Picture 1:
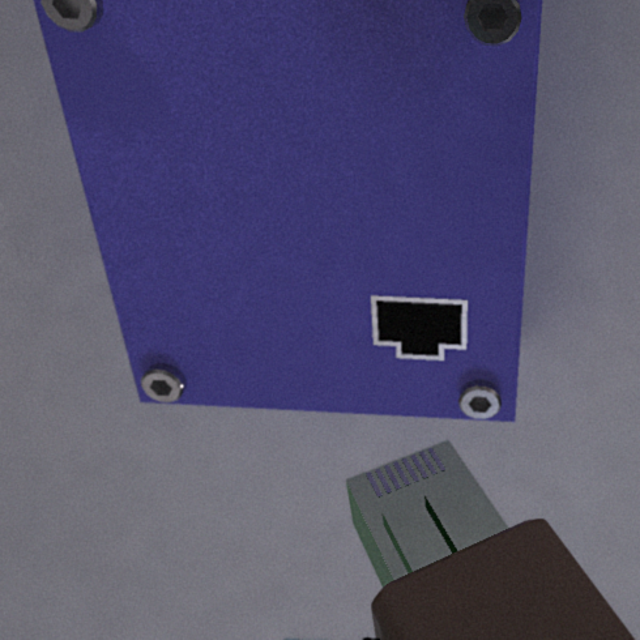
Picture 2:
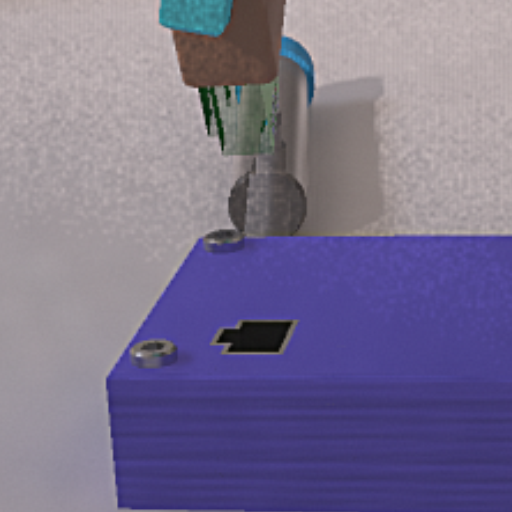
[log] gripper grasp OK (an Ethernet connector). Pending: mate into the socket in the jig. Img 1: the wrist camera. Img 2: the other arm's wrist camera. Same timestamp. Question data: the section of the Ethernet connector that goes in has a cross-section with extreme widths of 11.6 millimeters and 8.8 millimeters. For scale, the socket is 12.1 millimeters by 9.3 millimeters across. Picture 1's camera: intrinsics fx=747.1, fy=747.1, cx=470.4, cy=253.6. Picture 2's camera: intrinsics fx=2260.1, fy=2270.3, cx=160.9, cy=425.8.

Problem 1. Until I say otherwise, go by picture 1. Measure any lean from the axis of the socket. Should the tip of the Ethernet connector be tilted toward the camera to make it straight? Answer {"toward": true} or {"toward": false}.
{"toward": true}
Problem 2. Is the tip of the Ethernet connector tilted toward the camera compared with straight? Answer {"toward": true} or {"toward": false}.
{"toward": false}
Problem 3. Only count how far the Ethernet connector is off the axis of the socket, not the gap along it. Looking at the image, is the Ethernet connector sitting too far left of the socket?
No
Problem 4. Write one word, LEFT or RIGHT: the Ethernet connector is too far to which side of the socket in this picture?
RIGHT
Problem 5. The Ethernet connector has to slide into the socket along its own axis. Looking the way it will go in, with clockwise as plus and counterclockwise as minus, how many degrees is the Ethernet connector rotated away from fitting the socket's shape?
-3°
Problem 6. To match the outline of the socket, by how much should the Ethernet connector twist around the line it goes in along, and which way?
Clockwise, 3°.
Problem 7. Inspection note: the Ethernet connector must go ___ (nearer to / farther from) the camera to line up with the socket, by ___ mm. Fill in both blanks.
Farther from, 1.3 mm
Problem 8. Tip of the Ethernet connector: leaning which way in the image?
Left
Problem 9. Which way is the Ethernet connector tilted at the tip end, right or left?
Left
